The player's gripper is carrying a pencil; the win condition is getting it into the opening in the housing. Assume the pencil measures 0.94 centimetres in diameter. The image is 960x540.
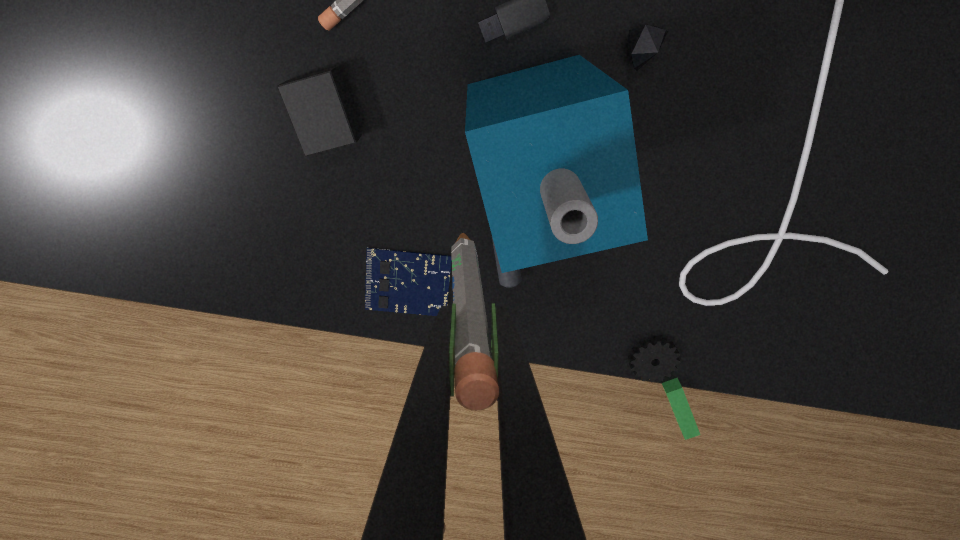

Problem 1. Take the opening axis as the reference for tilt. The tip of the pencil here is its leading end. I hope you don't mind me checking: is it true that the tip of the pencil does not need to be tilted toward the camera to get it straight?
No
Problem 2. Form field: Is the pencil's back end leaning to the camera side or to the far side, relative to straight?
The back end leans 3.8° to the camera side.
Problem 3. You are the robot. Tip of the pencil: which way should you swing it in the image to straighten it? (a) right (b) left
a
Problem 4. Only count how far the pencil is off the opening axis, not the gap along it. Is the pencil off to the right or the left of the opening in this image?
The left
